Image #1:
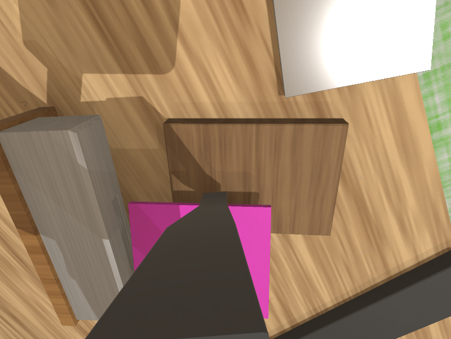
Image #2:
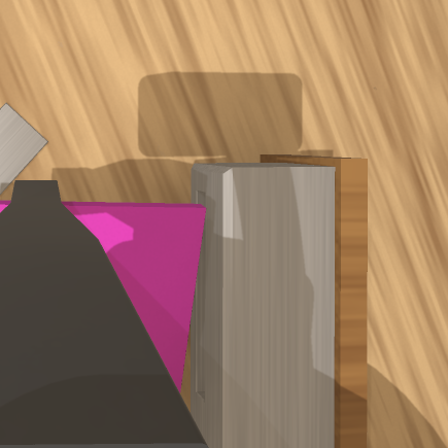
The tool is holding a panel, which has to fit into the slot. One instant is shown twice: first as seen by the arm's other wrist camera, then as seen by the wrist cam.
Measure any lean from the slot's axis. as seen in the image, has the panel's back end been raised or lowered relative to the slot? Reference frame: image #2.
it's been raised.
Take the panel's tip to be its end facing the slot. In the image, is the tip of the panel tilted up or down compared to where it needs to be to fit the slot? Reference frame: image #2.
down
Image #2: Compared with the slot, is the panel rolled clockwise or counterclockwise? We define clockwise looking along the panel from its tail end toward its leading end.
Clockwise
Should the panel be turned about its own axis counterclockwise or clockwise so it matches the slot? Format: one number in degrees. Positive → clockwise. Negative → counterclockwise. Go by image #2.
-12
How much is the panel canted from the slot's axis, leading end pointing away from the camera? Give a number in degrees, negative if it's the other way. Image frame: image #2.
1
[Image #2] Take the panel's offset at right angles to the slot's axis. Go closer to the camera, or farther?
Farther.
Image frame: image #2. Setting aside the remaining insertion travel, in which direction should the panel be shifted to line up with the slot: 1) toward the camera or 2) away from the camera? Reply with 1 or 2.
2
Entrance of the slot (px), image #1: (128, 247)
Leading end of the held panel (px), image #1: (134, 257)
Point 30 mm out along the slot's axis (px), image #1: (183, 248)
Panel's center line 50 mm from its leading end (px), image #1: (234, 262)
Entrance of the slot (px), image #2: (200, 294)
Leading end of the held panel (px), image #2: (190, 304)
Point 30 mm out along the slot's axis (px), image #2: (100, 299)
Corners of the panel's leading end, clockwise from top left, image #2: (201, 203), (206, 207), (179, 399), (175, 391)
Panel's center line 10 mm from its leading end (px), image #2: (155, 305)
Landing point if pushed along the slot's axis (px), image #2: (212, 303)
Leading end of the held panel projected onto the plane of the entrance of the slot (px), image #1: (121, 257)
